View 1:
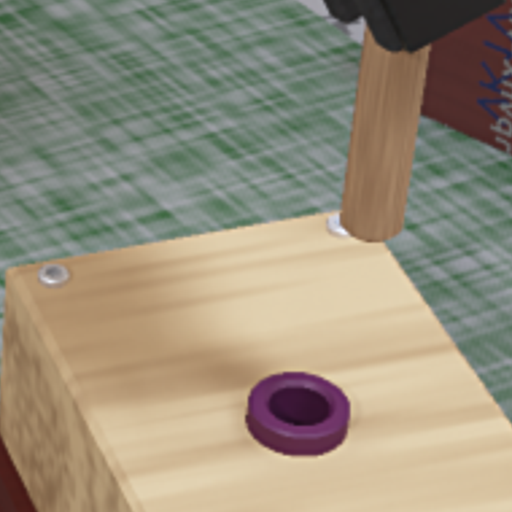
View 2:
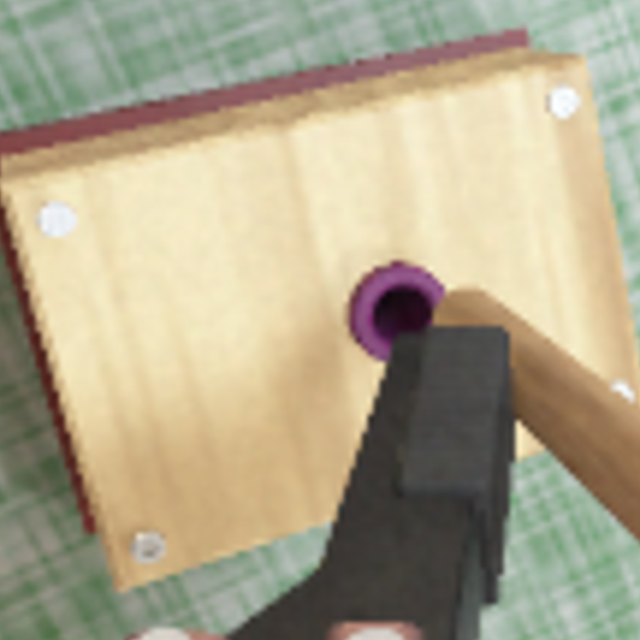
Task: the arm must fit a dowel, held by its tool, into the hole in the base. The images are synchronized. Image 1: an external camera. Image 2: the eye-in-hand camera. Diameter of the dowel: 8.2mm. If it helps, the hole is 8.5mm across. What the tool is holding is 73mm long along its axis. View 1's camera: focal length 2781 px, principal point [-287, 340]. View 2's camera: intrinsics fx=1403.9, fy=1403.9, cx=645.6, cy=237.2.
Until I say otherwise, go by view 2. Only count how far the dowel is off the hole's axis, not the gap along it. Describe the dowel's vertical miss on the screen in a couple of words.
Too far up
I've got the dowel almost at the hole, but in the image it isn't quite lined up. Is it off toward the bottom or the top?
top
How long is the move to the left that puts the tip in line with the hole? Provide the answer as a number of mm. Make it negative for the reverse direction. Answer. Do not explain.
-0.1
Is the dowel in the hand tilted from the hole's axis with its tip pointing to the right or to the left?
right
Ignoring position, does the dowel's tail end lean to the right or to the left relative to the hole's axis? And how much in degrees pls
left, 2.9 deg
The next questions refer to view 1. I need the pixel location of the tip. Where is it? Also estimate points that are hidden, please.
[370, 229]
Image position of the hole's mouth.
[299, 402]
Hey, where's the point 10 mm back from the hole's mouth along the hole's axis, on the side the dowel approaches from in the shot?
[307, 347]
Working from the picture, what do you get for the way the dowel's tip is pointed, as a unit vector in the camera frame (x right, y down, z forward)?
[0.02, 0.80, 0.60]
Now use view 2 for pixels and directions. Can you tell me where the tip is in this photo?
[464, 318]
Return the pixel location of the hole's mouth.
[403, 316]
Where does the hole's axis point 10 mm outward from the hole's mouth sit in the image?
[422, 332]
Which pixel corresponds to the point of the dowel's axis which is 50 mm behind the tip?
[605, 440]
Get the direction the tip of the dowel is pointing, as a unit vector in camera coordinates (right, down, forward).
[-0.36, -0.16, 0.92]
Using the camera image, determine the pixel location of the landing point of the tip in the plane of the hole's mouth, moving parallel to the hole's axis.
[401, 273]
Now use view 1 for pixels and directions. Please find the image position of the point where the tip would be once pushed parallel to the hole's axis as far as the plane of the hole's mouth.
[343, 399]
